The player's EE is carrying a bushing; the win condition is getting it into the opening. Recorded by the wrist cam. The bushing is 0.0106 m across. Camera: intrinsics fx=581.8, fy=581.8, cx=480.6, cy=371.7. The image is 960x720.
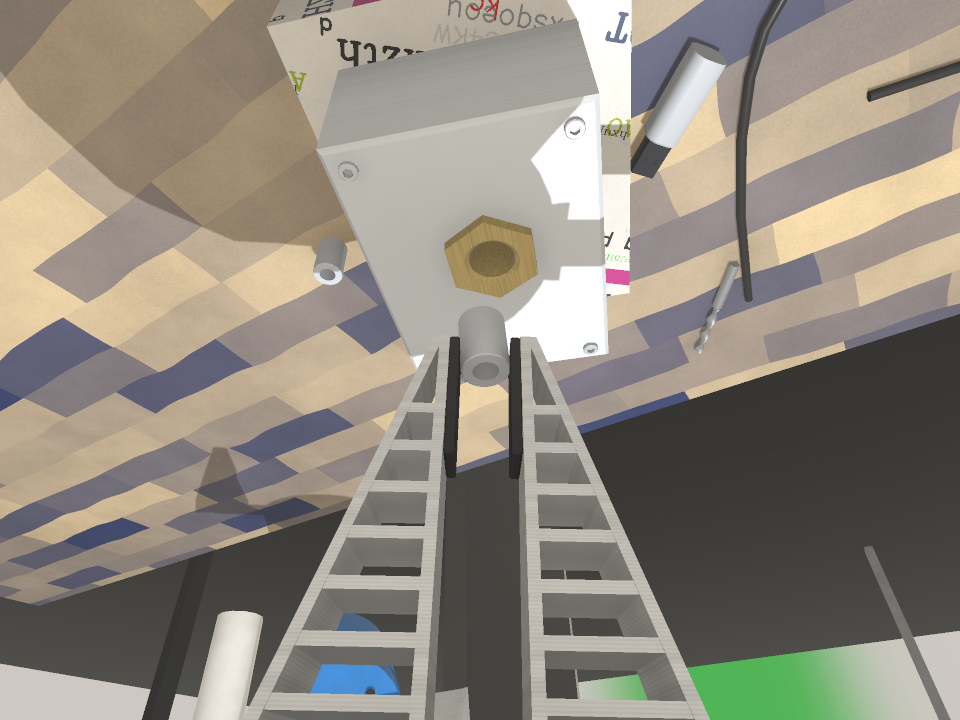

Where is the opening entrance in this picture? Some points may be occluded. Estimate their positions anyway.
(492, 262)
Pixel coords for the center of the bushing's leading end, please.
(481, 323)
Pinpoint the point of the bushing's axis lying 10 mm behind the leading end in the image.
(484, 354)
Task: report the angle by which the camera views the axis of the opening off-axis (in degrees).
41
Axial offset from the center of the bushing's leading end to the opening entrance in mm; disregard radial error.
21 mm
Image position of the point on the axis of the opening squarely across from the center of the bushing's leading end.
(495, 322)
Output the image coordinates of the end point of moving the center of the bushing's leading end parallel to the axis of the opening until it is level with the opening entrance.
(479, 263)
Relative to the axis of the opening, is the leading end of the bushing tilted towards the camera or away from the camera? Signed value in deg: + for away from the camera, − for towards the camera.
4
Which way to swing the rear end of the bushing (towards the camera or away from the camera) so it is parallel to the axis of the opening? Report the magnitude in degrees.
4° away
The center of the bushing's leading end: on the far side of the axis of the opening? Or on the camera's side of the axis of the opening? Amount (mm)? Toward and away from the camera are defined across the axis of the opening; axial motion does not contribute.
0 mm
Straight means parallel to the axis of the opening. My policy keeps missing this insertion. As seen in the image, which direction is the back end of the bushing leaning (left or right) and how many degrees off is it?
Right, 3 degrees
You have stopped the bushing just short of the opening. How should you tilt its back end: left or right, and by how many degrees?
Left, 3°
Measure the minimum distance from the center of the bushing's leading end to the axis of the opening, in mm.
3
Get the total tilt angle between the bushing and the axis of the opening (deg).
5
